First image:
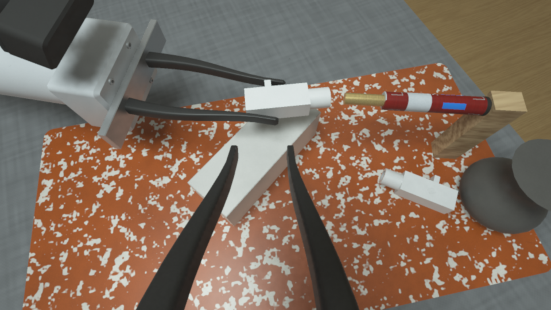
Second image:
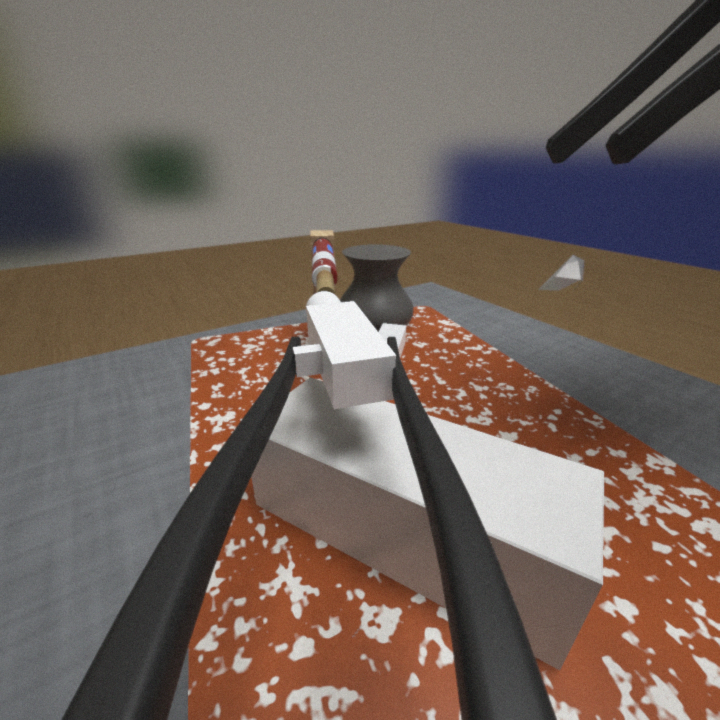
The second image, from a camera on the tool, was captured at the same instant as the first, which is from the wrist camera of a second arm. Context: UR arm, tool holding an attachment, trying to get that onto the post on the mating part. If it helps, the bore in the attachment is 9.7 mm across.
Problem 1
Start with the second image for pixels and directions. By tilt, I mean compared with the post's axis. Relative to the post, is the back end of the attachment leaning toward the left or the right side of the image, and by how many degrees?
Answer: Toward the right side, 10 degrees
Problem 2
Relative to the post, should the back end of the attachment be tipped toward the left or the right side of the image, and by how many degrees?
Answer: Toward the left side, 10 degrees
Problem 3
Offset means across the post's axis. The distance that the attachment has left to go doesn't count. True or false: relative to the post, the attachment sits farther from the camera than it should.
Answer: True
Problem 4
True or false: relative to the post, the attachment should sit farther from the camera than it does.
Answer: False
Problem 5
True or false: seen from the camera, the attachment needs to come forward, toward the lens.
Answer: True
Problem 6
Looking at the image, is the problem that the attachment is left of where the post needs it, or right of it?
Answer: It's left of it.
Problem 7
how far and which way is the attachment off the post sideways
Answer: 1.5 mm left
